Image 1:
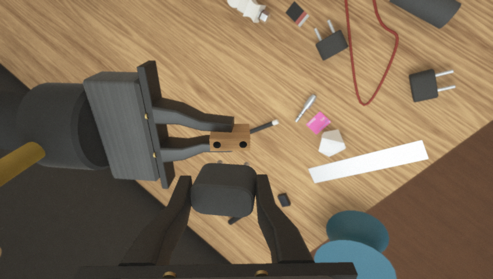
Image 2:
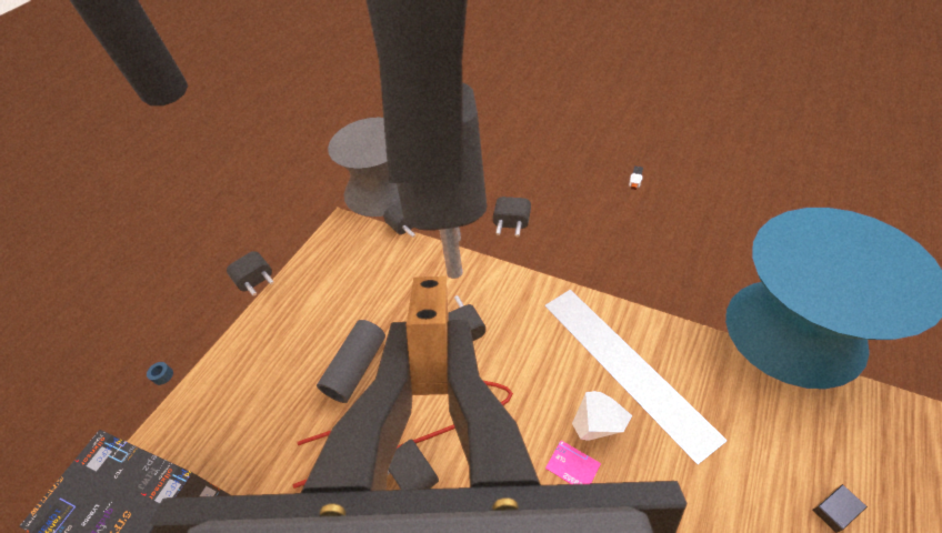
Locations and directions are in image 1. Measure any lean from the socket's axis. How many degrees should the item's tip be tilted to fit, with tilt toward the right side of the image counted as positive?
-8.7°
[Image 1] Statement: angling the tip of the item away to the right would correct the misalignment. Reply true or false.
false
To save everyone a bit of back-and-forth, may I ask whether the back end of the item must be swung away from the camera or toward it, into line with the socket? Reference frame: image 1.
Away
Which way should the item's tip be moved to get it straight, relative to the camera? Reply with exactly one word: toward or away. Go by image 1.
toward
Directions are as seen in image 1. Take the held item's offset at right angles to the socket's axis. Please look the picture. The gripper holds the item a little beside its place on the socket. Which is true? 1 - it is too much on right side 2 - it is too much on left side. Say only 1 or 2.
1
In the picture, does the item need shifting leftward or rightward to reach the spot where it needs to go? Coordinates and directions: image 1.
It needs shifting leftward.
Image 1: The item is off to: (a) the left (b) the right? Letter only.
b
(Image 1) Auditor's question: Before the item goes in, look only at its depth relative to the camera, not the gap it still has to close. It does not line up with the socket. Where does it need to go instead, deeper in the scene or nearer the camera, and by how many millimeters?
Nearer the camera, 8.1 mm
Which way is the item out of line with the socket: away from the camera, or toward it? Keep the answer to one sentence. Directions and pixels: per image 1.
It is out of line away from the camera.
